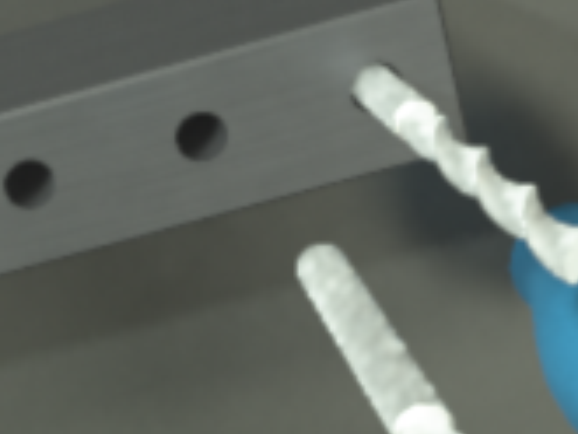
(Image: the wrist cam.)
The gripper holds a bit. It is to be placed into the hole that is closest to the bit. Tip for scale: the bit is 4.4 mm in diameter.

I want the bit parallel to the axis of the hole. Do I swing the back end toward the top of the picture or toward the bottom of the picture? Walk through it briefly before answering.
Leading end at (320, 265)
20 mm back along its center line: (383, 365)
If it were straight, that would be at (389, 354)
The difference has a component of 10.8 px toward the bottom of the picture
At about 11.86 px/mm, that's 10.8 / 11.86 = 0.9 mm
Its back end leans asin(0.9 / 20) = 3° that way, so its leading end points toward the top of the picture
Answer: Up
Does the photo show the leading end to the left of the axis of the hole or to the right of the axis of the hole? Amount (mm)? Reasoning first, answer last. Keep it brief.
Leading end at (320, 265), hole at (201, 136)
Gap along the axis ≈ 32.7 mm
Pushed straight in, it lands at (239, 158)
Its miss has a component of 39.0 px to the right
Scale that way ≈ 9.29 px/mm
Offset = 39.0 / 9.29 = 4.2 mm
Answer: 4.2 mm right
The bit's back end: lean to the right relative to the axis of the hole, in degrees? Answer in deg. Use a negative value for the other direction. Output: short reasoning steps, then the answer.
Leading end at (320, 265)
20 mm back along its center line: (383, 365)
If it were straight, that would be at (389, 354)
The difference has a component of 4.9 px to the left
At about 12.8 px/mm, that's 4.9 / 12.8 = 0.4 mm
Its back end leans asin(0.4 / 20) = 1° that way, so its leading end points to the right
Answer: -1
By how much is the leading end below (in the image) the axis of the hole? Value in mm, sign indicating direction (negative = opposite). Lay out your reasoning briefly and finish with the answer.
Leading end at (320, 265), hole at (201, 136)
Gap along the axis ≈ 32.7 mm
Pushed straight in, it lands at (239, 158)
Its miss has a component of 22.0 px toward the bottom of the picture
Scale that way ≈ 8.89 px/mm
Offset = 22.0 / 8.89 = 2.5 mm
Answer: 2.5
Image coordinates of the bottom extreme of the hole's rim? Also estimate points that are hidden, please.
(200, 161)
